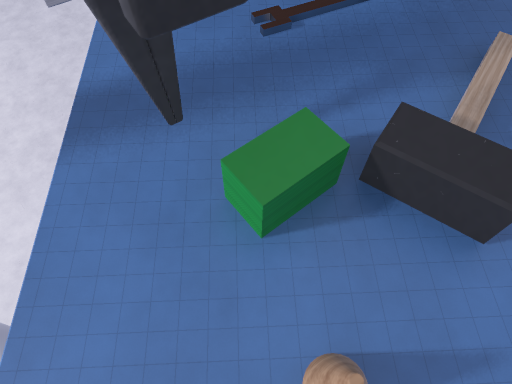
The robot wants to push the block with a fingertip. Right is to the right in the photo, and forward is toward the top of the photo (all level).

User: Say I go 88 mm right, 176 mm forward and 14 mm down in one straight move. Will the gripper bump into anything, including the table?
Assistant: No.
